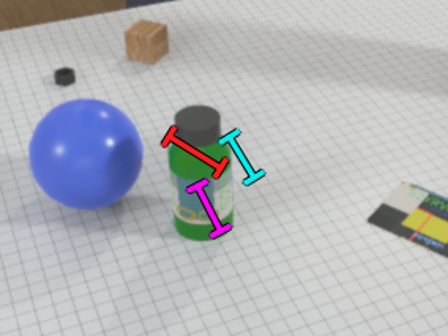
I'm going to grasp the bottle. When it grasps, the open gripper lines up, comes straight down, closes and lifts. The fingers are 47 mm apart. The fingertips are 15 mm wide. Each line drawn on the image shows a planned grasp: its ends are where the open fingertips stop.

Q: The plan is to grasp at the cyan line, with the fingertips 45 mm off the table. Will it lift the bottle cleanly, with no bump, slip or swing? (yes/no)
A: no
